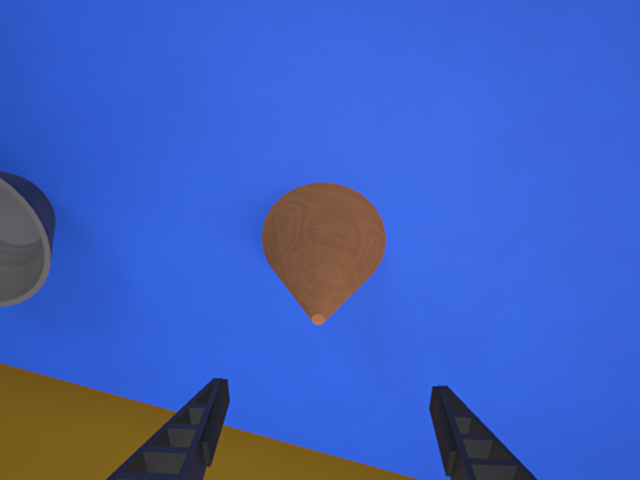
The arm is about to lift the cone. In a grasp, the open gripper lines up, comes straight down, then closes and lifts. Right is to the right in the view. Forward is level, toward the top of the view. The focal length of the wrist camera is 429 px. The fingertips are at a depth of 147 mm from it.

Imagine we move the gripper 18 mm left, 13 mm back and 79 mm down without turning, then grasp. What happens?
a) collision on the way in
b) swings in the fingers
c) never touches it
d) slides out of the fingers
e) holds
e
